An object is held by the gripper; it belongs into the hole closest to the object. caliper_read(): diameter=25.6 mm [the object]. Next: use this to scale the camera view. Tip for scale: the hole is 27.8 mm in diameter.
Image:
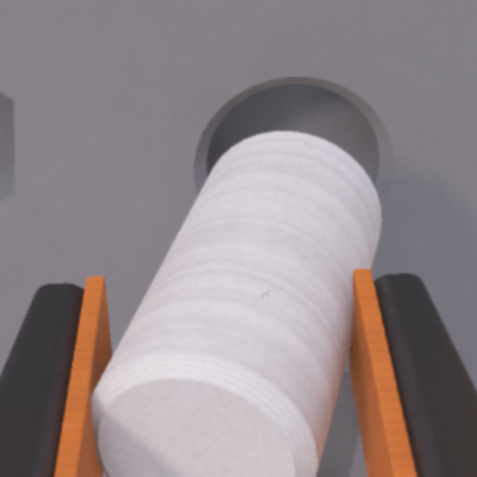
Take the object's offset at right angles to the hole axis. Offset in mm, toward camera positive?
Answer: 4.3 mm
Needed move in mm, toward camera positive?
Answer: -4.3 mm
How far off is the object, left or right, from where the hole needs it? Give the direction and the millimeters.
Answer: 0.6 mm left
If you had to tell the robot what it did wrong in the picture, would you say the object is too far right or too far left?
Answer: I'd say it's too far left.
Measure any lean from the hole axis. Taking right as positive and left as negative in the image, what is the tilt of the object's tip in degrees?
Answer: 15°
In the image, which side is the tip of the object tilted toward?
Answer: Right
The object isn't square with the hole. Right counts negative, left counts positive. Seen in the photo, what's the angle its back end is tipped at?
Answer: 15°
